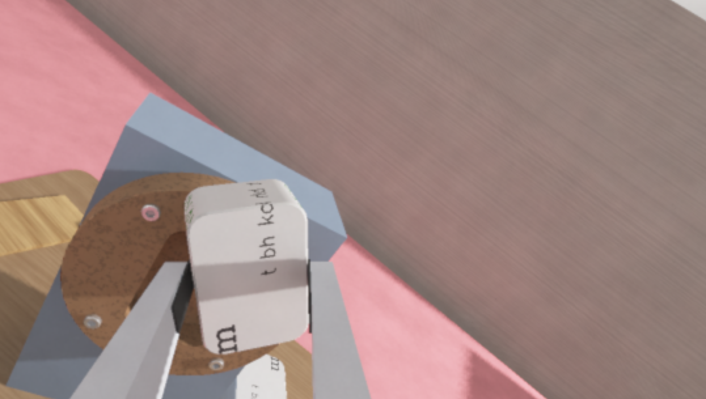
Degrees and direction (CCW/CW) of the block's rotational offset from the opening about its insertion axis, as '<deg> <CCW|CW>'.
33 CCW
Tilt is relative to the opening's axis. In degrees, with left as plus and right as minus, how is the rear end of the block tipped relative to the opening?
-9°
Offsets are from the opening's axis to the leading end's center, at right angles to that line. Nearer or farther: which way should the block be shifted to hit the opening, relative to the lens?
Farther
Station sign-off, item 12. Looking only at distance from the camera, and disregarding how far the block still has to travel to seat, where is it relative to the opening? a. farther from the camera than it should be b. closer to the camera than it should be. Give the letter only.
b
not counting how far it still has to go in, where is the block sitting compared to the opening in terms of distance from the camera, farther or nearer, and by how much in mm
nearer, 29.1 mm
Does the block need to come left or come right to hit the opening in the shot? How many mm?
Left, 18.6 mm
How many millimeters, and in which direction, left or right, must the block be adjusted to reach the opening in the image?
18.6 mm, left
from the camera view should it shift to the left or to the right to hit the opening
to the left
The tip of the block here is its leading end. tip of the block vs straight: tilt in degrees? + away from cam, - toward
+8°
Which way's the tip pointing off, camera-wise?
Away from the camera.
